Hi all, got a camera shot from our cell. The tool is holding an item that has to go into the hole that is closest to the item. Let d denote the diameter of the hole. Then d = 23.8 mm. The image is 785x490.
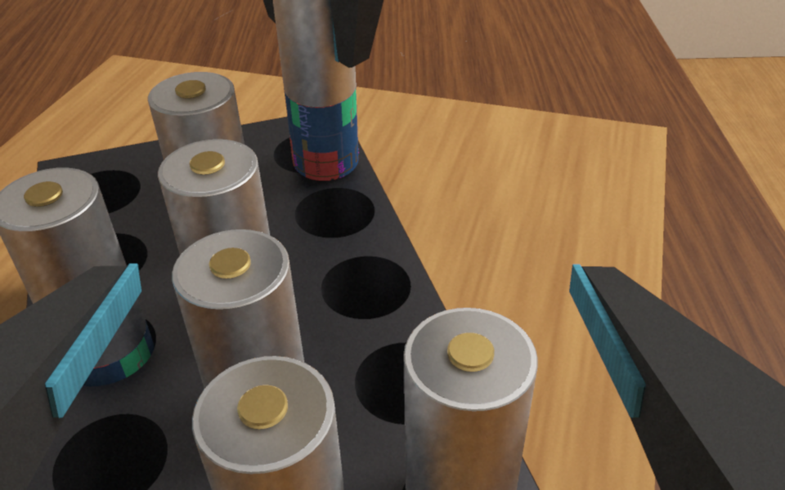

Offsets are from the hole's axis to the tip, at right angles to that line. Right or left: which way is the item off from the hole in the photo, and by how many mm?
Right, 4.9 mm
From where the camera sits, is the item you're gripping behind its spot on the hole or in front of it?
In front
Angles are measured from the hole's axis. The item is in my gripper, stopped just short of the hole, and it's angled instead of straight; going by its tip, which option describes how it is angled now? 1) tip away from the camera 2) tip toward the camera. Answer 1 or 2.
1
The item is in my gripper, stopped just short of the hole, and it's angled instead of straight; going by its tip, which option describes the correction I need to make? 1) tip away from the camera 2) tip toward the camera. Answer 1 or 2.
2
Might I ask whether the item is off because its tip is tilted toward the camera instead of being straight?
No
